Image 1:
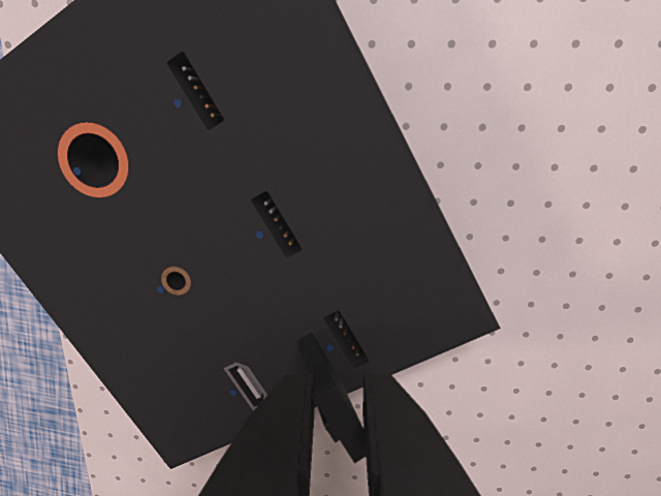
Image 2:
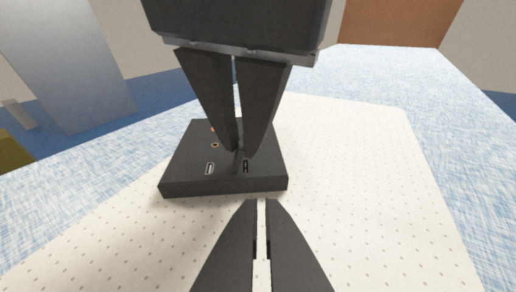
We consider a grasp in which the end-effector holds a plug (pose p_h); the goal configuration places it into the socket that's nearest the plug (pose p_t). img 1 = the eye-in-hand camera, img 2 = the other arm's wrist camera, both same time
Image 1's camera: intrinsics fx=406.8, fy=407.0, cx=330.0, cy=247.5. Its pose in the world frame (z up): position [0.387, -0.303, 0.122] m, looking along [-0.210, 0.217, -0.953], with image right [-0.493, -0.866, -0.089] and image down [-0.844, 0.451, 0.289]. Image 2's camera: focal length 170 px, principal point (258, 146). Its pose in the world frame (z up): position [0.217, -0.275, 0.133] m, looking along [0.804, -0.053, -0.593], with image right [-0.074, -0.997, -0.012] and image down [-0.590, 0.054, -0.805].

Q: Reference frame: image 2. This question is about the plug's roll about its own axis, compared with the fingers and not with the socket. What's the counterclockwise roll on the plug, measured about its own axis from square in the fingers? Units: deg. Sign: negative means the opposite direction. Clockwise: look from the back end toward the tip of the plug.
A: 28
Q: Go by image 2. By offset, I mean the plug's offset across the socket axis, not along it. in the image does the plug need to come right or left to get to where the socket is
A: right
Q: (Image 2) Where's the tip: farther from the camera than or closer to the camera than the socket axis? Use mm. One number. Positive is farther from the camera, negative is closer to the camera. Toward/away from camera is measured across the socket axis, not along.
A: -0.8
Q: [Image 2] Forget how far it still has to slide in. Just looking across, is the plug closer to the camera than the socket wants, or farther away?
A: closer
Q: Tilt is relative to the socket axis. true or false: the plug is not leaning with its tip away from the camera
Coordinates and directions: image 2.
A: false
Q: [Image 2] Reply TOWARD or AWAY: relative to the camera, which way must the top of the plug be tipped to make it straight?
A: AWAY
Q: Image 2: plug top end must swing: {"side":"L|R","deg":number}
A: {"side":"L","deg":17}
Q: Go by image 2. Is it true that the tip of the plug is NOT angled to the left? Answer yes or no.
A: no
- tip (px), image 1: (318, 360)
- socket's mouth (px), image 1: (346, 340)
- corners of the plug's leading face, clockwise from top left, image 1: (296, 340), (311, 331), (340, 379), (326, 388)
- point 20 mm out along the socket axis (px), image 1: (342, 382)
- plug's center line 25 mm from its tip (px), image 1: (339, 411)
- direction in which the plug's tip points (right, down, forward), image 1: [-0.22, -0.20, 0.95]
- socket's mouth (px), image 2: (245, 166)
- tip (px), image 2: (235, 166)
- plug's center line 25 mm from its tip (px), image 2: (241, 147)
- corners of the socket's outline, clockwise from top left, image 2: (242, 160), (247, 159), (248, 172), (242, 172)
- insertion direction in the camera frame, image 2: [0.01, 0.81, 0.59]
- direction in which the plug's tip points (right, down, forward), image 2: [-0.30, 0.74, 0.61]
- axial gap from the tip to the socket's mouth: 1.4 mm
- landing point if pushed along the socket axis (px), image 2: (235, 167)
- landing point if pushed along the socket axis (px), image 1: (319, 357)
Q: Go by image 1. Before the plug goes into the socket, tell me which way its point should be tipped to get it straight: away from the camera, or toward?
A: Toward
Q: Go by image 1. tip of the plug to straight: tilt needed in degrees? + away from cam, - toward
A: -7°
